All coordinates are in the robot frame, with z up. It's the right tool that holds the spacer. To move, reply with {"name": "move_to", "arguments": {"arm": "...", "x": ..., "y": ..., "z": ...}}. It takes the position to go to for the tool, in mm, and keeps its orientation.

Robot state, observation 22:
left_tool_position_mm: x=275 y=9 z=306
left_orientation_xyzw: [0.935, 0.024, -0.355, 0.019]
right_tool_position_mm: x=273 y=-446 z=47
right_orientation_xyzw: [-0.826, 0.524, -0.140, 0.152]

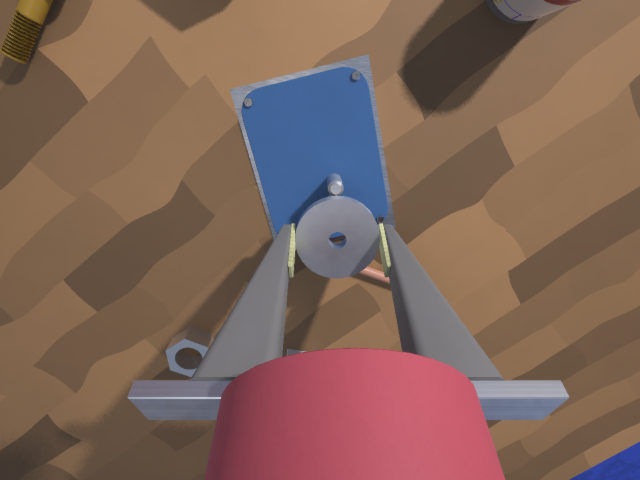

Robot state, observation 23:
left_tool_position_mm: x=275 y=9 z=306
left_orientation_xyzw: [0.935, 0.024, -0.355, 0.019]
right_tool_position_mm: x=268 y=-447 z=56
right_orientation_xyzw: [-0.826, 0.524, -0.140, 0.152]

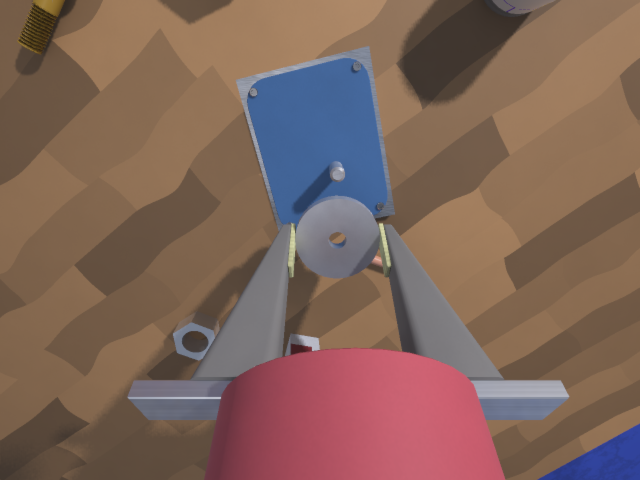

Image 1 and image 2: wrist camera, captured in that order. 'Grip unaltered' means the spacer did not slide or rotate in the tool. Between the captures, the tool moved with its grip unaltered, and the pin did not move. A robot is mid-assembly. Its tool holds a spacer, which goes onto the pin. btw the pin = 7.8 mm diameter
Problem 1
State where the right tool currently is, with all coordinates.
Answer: x=268 y=-447 z=56

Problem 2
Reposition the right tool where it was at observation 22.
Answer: {"name": "move_to", "arguments": {"arm": "right", "x": 273, "y": -446, "z": 47}}
